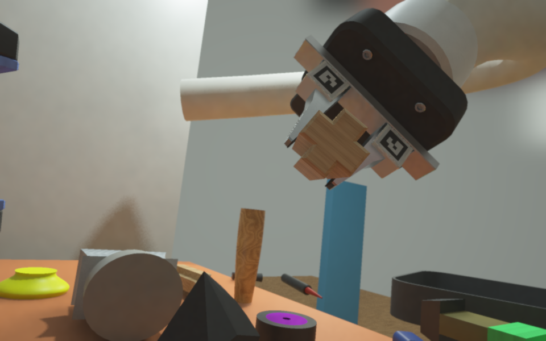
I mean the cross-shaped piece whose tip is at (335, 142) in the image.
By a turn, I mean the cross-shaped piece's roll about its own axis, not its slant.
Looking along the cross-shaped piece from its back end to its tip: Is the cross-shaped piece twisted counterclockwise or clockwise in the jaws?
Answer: Clockwise

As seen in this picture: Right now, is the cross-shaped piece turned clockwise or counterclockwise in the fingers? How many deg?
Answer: 5° counterclockwise

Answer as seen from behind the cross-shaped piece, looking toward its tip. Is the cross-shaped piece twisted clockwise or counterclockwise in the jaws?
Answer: Clockwise

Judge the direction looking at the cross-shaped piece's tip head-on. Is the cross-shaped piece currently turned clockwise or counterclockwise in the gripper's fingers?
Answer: Counterclockwise
